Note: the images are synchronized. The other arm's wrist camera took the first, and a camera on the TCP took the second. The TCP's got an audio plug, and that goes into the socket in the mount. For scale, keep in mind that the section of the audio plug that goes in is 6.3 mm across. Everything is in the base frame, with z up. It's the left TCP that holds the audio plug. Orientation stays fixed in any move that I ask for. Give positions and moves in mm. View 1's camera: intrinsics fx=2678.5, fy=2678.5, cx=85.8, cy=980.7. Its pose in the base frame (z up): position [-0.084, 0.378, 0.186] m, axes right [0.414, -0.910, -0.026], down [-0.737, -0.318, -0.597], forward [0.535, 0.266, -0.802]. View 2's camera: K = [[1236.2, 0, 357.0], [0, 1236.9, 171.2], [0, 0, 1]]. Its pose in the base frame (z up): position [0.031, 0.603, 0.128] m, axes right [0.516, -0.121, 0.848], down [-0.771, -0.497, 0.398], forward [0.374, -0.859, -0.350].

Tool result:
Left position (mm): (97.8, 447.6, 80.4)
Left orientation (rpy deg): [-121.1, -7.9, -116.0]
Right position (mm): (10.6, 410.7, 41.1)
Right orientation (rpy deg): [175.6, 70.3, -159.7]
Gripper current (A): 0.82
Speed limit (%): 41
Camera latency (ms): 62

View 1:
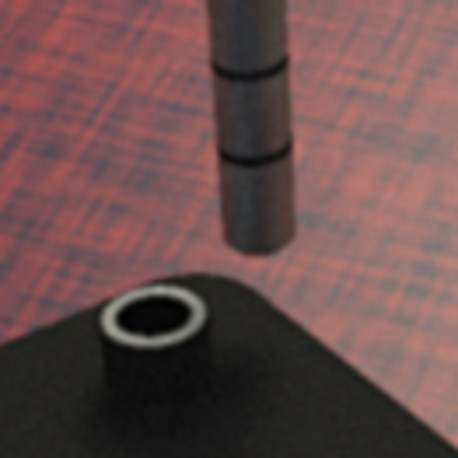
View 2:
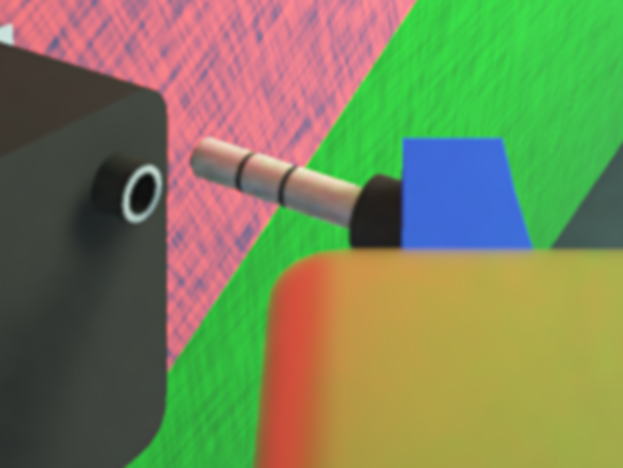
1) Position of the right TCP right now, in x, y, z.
(10.6, 410.7, 41.1)
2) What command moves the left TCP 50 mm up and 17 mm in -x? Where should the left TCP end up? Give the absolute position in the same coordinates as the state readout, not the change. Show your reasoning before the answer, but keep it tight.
Now at (97.8, 447.6, 80.4)
Move by (-17.0, 0.0, 50.0)
x: 97.8 - 17.0 = 80.8
y: 447.6 + 0.0 = 447.6
z: 80.4 + 50.0 = 130.4
Answer: (80.8, 447.6, 130.4)
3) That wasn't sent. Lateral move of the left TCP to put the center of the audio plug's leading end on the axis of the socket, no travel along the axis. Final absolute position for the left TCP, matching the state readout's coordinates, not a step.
(86.8, 452.8, 80.7)
